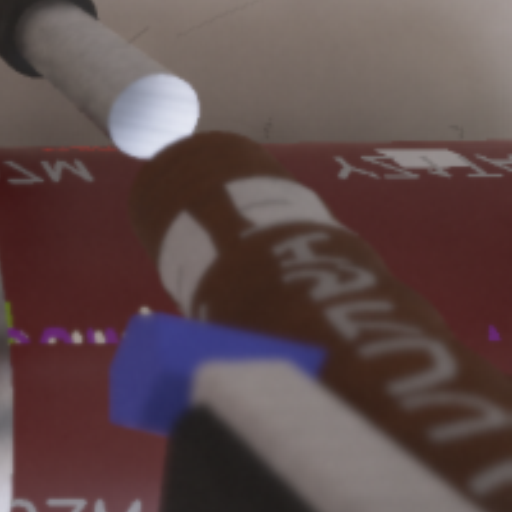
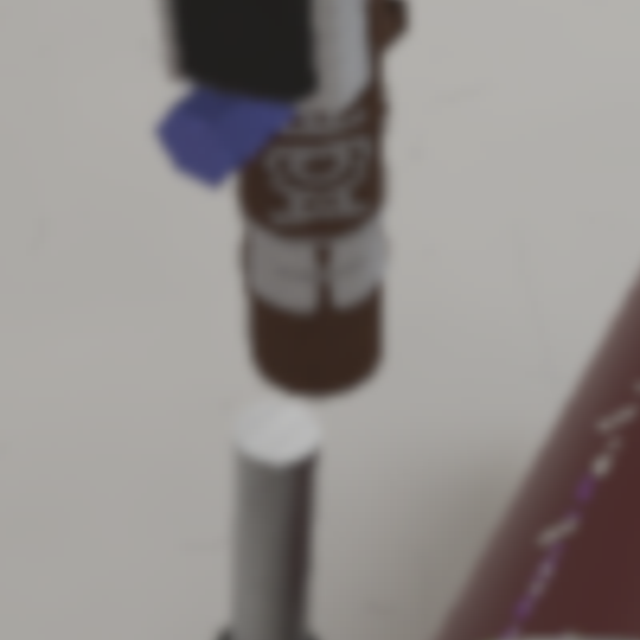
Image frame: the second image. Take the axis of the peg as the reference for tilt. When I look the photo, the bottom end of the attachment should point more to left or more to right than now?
left

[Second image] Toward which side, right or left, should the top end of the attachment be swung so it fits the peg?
right

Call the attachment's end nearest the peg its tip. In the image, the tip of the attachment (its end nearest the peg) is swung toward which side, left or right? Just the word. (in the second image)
right

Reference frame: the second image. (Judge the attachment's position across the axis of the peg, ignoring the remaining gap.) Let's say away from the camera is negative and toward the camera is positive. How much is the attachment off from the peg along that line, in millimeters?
+1.1 mm

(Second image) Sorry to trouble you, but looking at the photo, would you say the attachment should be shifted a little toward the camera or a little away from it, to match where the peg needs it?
away

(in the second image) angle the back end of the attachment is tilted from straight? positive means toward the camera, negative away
+6°

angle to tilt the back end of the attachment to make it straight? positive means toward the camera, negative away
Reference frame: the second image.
-6°

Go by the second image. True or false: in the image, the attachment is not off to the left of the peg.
True

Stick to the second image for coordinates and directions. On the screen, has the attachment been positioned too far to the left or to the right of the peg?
It has been positioned too far to the right.

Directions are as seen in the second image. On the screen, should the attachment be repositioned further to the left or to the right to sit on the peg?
It should be repositioned further to the left.
